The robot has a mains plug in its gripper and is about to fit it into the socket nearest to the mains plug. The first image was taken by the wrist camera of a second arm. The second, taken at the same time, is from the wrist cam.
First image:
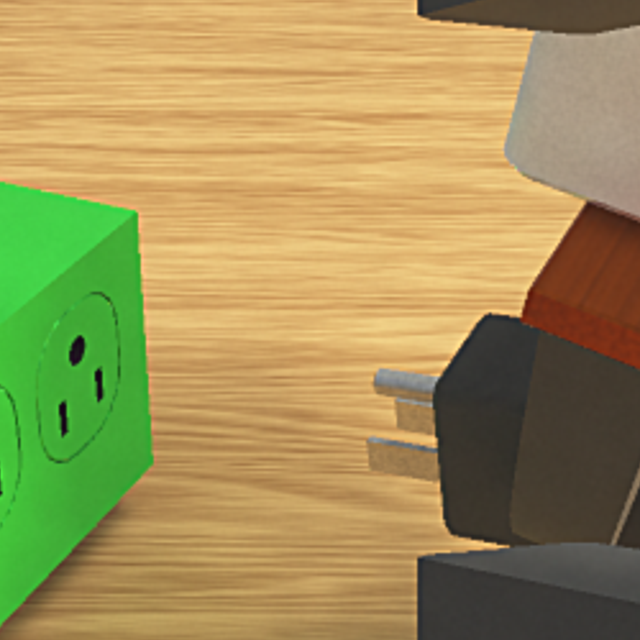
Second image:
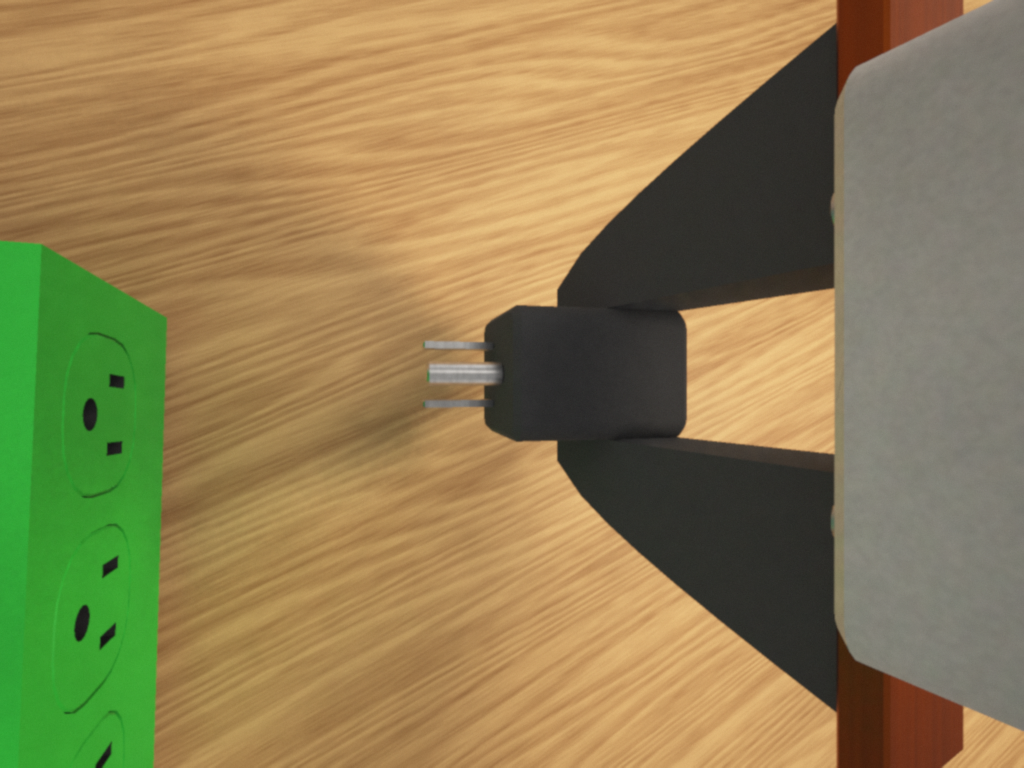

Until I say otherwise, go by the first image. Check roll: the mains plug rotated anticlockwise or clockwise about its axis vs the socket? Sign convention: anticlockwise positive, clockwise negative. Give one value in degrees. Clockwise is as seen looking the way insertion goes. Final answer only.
3.5
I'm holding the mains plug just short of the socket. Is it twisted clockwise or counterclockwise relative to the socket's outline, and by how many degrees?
Counterclockwise, 3.5 degrees.
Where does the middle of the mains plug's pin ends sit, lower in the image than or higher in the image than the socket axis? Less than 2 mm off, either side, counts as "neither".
Higher
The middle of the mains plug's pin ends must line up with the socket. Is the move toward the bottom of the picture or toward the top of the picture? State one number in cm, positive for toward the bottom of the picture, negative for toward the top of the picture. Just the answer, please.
0.8
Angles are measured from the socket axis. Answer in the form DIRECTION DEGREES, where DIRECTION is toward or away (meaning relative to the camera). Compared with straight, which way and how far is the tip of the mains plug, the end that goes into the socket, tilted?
away 2.7
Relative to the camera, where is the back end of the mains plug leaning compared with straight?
Toward the camera
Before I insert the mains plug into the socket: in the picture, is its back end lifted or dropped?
Lifted
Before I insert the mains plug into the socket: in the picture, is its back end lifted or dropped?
Lifted
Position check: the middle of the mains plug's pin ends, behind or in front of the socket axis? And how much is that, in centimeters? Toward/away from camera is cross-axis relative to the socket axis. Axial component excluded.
Behind, 0.4 cm
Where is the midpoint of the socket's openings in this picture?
(79, 377)
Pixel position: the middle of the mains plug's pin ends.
(380, 408)
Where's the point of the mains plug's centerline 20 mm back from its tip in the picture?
(488, 426)
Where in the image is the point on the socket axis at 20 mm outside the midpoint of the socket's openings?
(173, 402)
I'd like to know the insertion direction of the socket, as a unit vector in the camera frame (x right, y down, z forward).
[-0.89, -0.21, 0.40]
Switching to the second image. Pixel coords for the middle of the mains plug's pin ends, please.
(423, 374)
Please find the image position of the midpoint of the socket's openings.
(104, 414)
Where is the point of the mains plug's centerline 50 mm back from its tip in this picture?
(641, 375)
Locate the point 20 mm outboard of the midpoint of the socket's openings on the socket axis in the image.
(228, 413)
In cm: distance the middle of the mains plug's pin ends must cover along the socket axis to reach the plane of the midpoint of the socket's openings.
5.7 cm
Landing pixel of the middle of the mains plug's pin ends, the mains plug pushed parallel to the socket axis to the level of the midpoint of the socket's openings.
(96, 368)
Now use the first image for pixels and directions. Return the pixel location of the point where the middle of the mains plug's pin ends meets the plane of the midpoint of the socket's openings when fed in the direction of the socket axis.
(100, 338)
